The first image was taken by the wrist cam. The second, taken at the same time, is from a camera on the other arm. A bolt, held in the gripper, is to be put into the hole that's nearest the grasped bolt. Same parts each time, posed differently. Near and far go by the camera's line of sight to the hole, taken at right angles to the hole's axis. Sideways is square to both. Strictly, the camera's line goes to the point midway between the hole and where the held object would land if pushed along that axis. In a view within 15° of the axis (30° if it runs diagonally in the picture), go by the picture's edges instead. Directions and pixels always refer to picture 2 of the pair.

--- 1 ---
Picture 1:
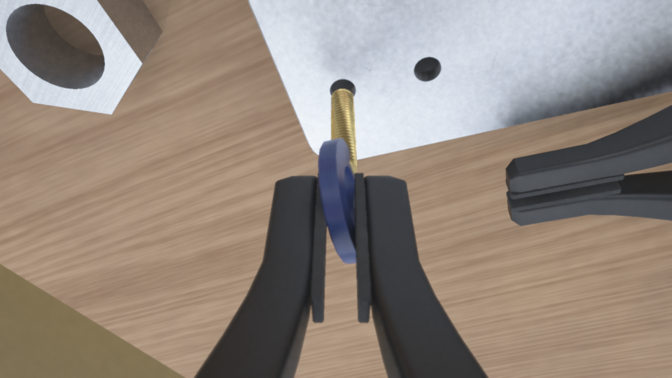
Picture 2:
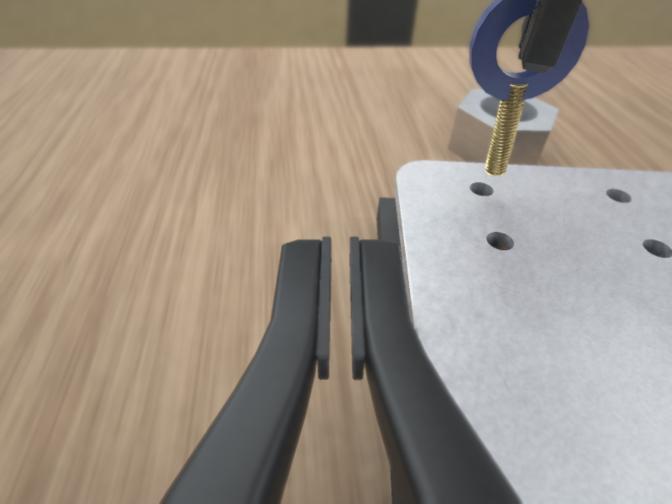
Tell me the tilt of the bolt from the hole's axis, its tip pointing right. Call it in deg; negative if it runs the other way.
5
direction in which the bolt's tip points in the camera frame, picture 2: [0.05, 0.72, 0.69]

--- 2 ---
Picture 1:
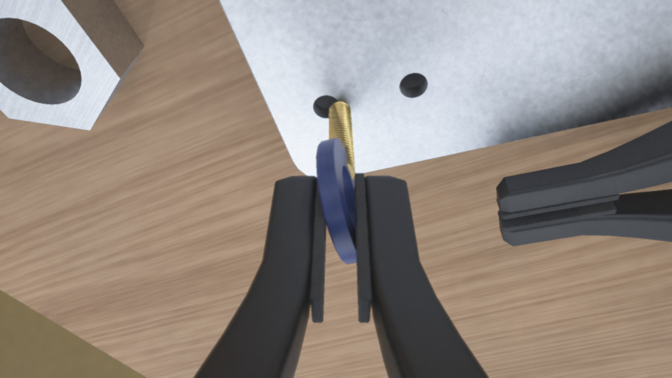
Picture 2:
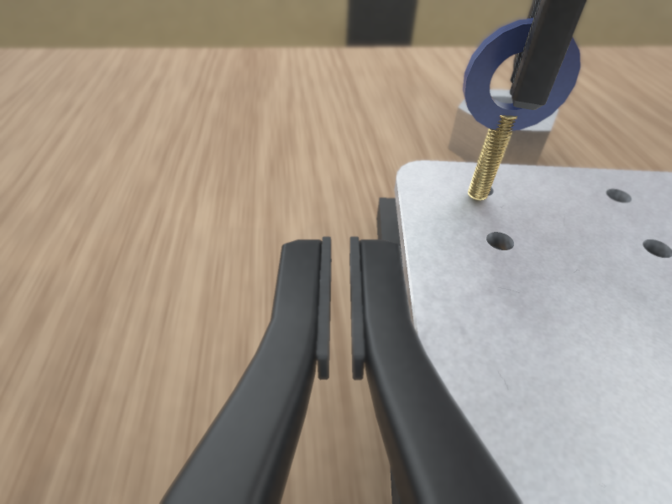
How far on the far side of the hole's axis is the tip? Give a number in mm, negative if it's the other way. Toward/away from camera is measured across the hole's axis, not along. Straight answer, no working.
-3.0
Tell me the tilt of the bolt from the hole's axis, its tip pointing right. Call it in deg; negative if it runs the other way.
-1
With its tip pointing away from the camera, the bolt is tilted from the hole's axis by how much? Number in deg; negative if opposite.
1
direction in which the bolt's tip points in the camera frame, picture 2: [-0.05, 0.70, 0.71]

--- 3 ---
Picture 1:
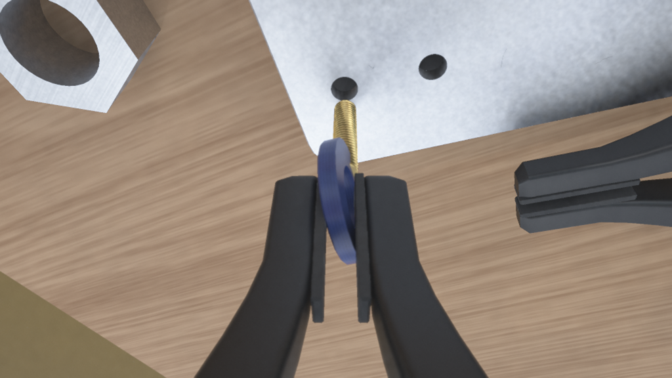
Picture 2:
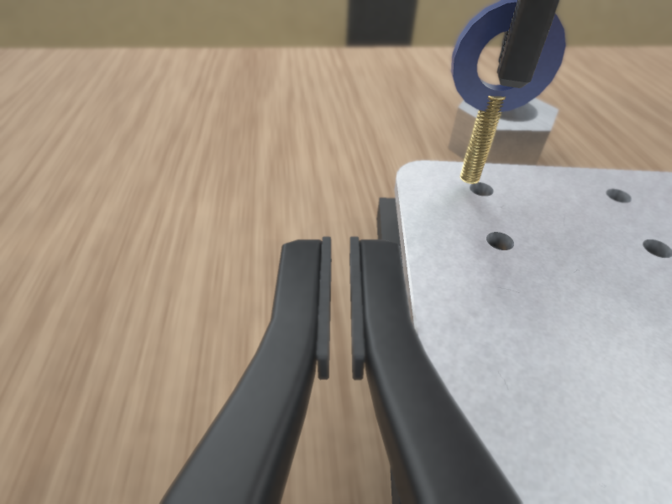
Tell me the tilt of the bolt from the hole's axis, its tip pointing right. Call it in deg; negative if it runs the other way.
0
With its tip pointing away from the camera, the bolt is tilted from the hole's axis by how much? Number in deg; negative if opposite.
0
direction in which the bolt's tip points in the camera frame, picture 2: [-0.03, 0.71, 0.70]

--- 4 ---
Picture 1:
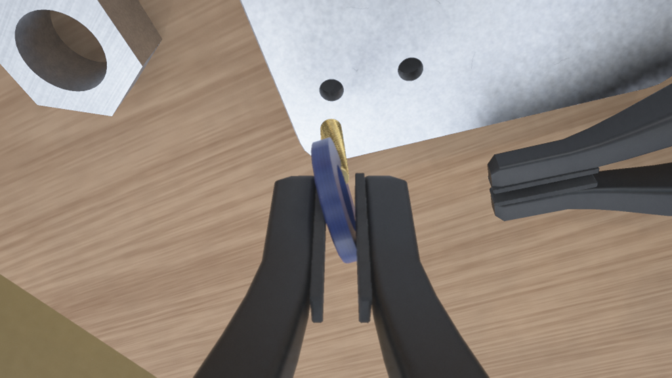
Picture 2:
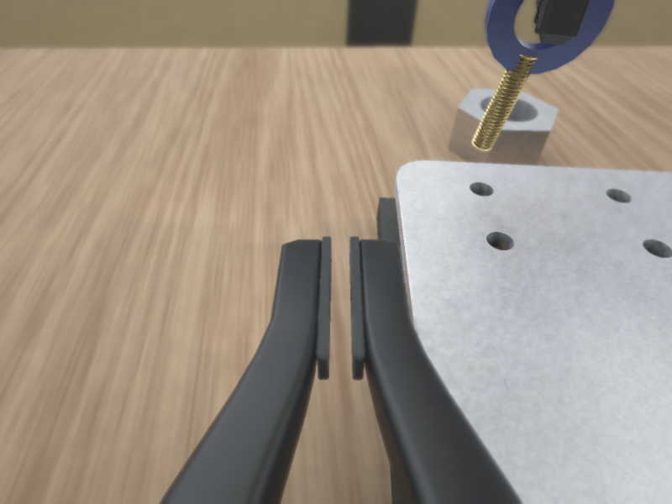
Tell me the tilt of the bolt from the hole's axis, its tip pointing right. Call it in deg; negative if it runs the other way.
-8
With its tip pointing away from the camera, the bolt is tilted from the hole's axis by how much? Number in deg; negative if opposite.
2
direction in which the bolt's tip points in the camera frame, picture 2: [-0.15, 0.64, 0.75]

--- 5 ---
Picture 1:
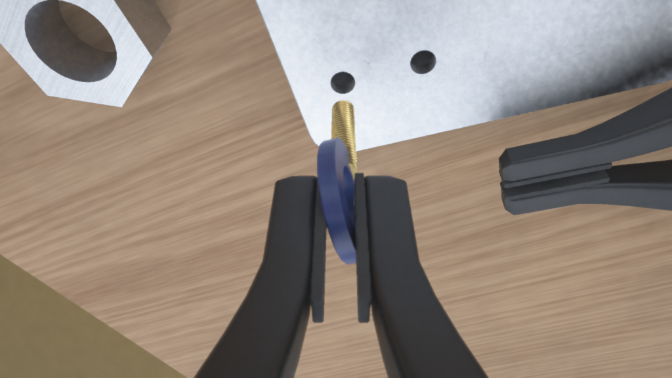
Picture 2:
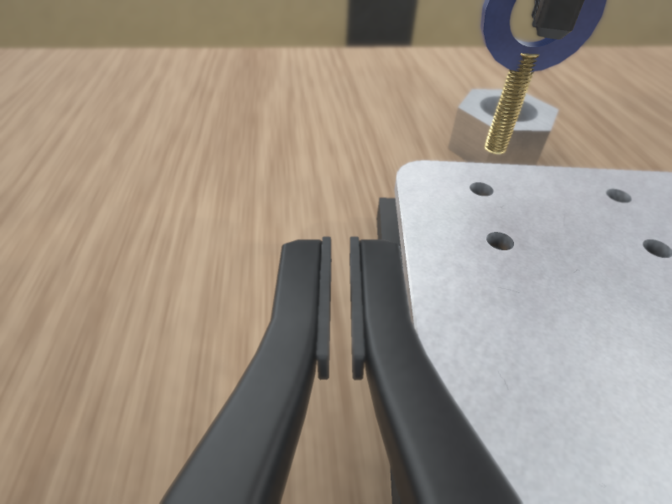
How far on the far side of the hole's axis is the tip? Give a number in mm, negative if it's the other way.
0.0
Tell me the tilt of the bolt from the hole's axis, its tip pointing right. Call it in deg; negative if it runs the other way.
0
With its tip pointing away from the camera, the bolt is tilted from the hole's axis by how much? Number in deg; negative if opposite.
0
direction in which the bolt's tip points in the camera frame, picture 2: [-0.03, 0.71, 0.70]
